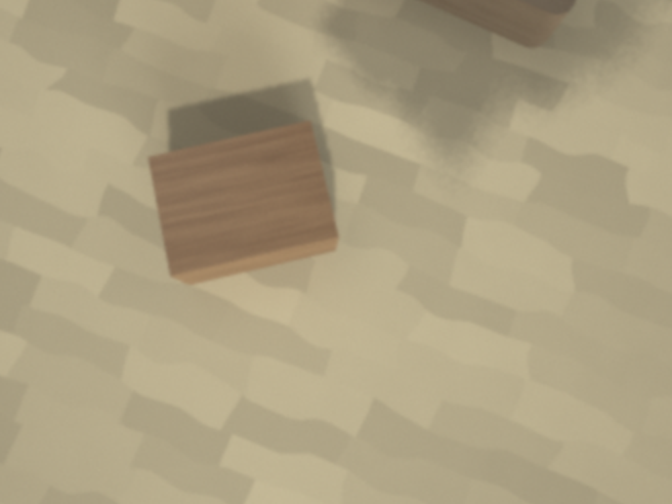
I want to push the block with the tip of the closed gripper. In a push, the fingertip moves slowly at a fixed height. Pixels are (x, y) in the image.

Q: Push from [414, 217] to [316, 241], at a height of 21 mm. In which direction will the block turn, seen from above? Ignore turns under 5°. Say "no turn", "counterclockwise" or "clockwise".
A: clockwise
